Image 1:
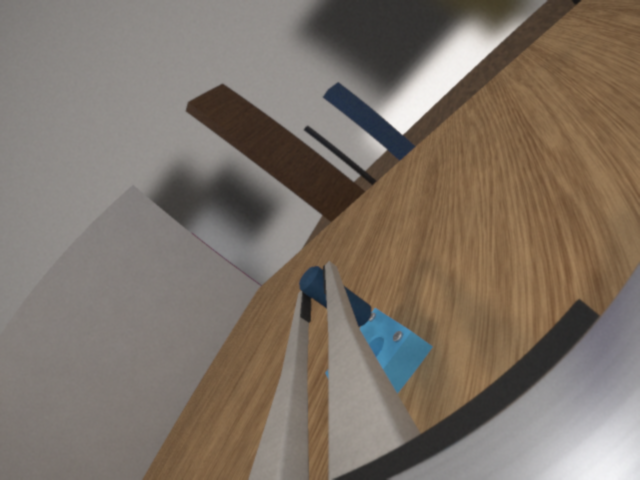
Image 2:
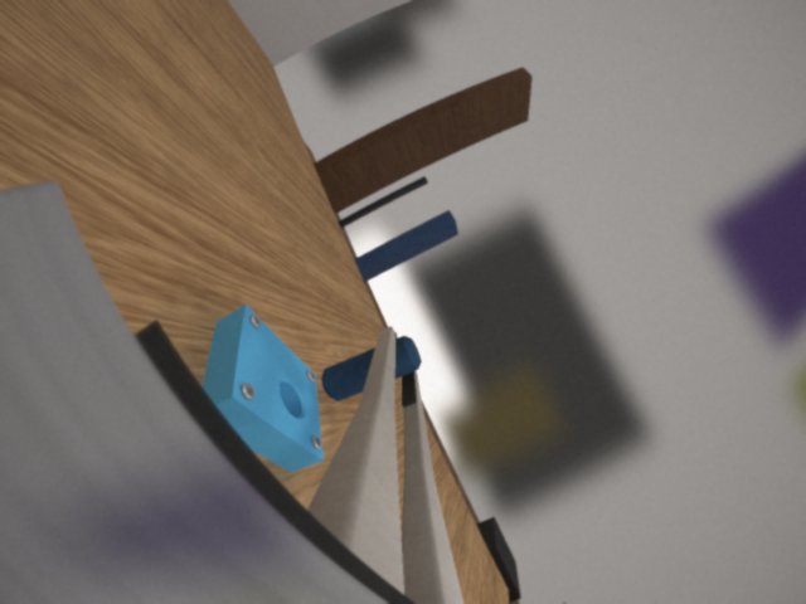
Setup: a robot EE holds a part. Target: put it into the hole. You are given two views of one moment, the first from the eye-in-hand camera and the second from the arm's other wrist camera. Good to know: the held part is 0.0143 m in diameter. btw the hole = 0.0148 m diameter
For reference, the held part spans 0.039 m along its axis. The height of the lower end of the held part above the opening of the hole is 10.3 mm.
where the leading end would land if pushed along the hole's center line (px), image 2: (307, 395)
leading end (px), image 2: (328, 386)
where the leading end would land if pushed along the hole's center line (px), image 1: (378, 327)
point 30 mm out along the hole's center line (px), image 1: (326, 318)
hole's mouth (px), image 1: (372, 348)
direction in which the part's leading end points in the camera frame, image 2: [-0.90, 0.40, 0.14]

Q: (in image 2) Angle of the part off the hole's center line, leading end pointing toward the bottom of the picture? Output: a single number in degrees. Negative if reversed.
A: -3

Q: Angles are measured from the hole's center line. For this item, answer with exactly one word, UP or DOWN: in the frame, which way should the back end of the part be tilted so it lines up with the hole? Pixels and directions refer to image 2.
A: UP

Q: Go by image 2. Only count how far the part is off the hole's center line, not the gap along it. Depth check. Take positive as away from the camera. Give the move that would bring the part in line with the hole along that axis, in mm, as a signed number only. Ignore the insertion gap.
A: -12.9

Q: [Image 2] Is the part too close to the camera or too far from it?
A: Too far

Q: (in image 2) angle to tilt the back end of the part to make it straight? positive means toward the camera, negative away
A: -2°

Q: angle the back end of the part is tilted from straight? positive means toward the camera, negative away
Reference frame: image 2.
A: +2°
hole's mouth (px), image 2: (293, 398)
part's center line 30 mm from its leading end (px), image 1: (319, 285)
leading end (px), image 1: (364, 317)
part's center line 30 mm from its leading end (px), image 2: (395, 358)
